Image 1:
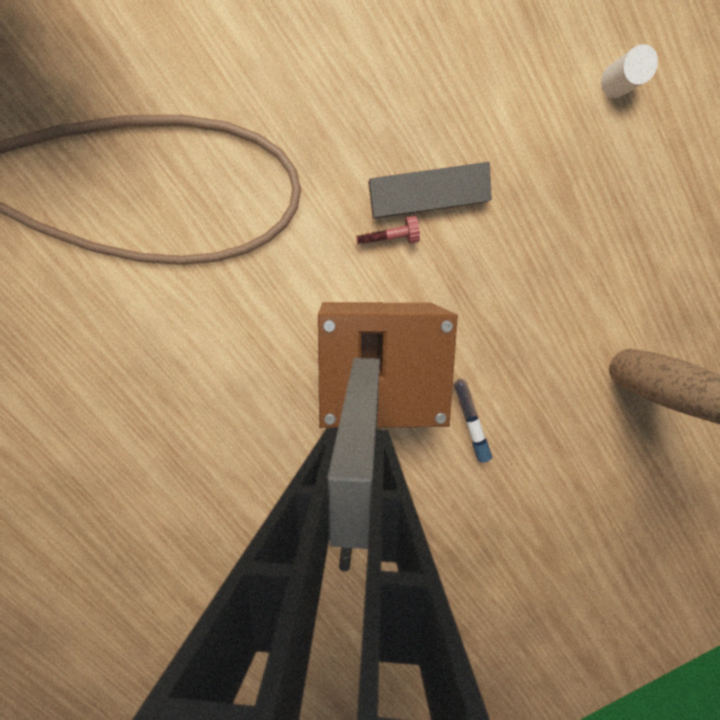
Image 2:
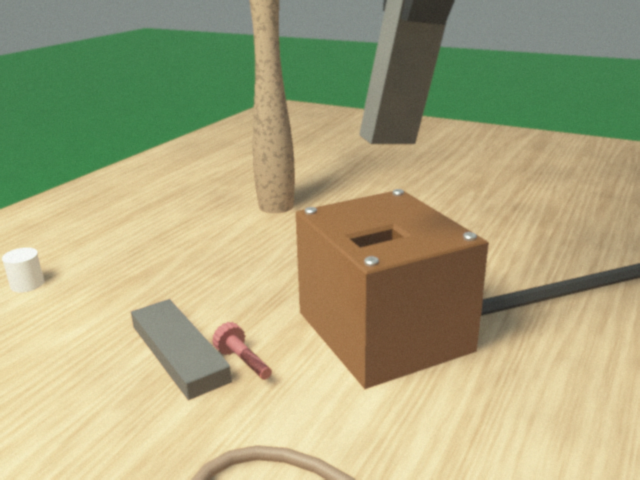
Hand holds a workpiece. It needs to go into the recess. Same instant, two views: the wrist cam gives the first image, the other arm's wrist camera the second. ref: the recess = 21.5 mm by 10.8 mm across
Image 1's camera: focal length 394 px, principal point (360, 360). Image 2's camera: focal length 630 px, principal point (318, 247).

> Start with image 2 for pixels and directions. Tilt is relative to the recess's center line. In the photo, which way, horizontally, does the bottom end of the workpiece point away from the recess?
Left

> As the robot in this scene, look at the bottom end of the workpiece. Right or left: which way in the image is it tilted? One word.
left

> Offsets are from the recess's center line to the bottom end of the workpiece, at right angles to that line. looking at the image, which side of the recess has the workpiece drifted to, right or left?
right

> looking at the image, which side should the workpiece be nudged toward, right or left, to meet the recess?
left

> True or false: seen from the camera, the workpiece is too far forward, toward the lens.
True

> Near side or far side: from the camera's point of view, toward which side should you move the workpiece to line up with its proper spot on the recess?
Far side

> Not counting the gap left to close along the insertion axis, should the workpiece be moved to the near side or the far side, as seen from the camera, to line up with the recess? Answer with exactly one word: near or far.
far
